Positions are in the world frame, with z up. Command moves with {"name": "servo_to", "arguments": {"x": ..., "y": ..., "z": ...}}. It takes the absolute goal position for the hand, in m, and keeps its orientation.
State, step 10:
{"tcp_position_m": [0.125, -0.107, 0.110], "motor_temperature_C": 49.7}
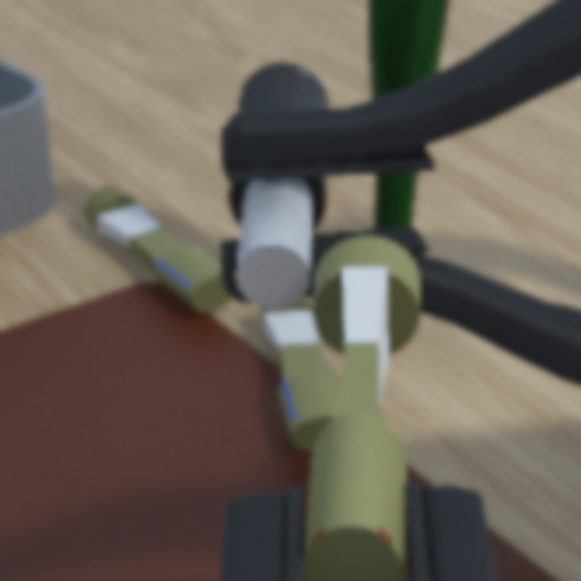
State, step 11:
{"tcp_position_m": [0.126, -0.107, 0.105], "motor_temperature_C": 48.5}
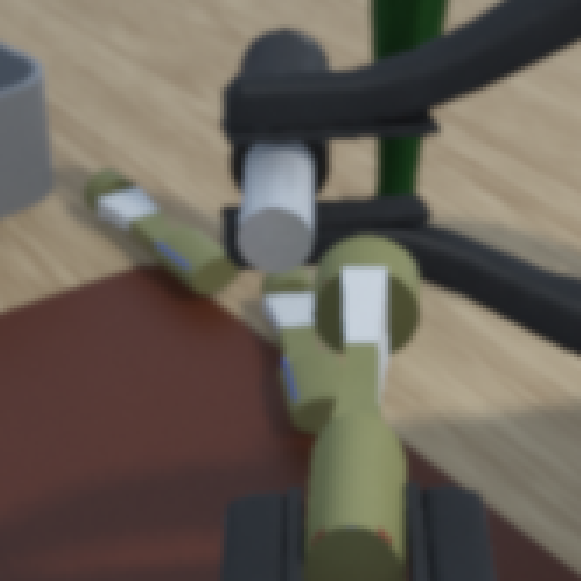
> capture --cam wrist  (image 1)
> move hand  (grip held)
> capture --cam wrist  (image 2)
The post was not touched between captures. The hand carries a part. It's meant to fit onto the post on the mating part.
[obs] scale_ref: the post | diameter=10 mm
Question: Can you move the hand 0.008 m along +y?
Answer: {"name": "servo_to", "arguments": {"x": 0.126, "y": -0.099, "z": 0.105}}
